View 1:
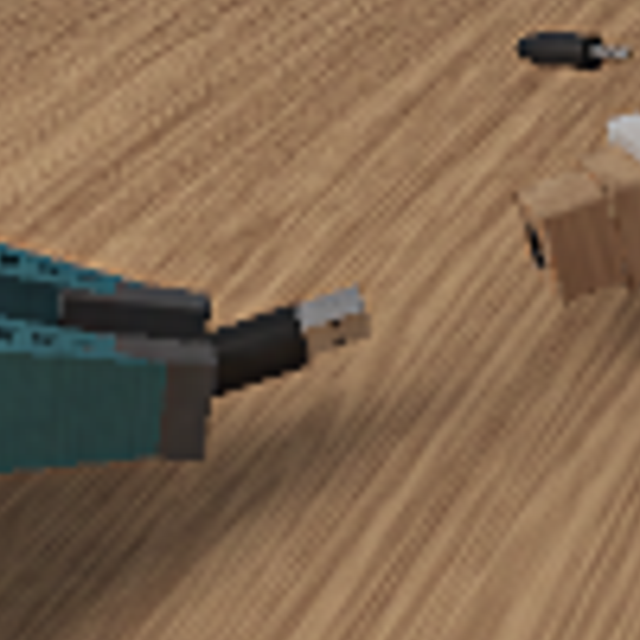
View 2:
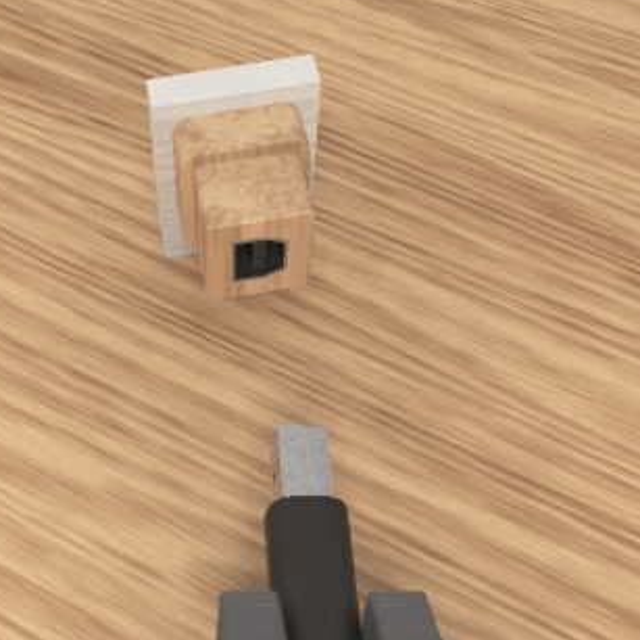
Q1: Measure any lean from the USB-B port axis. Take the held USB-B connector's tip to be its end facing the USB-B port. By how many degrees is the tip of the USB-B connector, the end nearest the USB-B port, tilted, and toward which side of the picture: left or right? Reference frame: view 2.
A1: 7° to the right

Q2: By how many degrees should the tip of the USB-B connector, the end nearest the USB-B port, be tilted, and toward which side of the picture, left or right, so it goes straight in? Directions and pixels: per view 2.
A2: 7° to the left

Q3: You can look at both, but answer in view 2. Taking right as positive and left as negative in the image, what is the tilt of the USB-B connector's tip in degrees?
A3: 7°

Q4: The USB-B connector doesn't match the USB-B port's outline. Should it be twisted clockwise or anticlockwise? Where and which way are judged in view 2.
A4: anticlockwise
